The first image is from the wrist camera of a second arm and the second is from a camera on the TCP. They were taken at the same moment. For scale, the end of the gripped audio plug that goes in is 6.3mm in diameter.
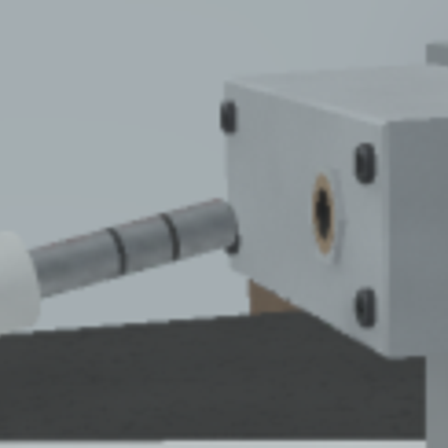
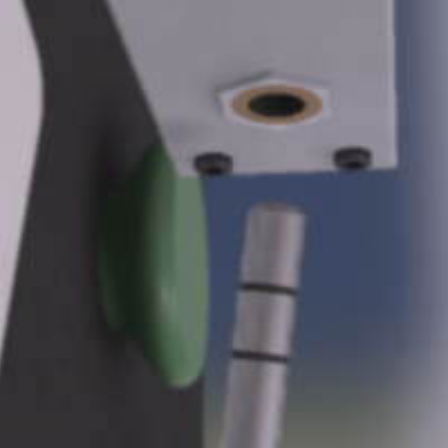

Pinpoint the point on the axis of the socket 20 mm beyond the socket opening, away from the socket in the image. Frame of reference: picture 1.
[173, 224]
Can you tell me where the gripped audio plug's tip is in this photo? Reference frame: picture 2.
[278, 206]
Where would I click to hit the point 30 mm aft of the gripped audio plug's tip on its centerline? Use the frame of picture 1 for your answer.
[19, 278]
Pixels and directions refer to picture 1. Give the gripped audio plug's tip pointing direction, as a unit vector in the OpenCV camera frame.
[0.90, -0.30, 0.30]
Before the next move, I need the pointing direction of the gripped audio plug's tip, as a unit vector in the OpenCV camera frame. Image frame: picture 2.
[0.11, -0.99, 0.09]
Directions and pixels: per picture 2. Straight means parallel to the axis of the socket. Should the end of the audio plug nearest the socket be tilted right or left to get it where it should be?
left
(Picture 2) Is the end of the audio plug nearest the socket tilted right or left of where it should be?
right
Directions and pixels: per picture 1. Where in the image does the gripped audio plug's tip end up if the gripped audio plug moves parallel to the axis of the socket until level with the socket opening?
[323, 214]
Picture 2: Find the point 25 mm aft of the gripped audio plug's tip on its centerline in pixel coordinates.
[251, 429]
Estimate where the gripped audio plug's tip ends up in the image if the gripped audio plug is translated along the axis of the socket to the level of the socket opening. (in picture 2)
[276, 104]
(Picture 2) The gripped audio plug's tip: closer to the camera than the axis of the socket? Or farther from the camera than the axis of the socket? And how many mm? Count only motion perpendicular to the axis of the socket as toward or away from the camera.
closer, 0.1 mm
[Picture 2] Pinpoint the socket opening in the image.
[276, 105]
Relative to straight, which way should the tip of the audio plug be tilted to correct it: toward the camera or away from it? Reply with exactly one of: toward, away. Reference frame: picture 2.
away
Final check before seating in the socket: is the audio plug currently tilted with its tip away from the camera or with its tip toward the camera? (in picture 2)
It is tilted with its tip 13° toward the camera.
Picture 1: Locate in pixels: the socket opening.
[323, 214]
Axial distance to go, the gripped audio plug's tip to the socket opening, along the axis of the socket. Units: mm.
12.4 mm
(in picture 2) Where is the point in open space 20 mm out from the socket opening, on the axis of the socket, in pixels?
[279, 270]
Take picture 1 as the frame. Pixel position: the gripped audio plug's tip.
[230, 220]
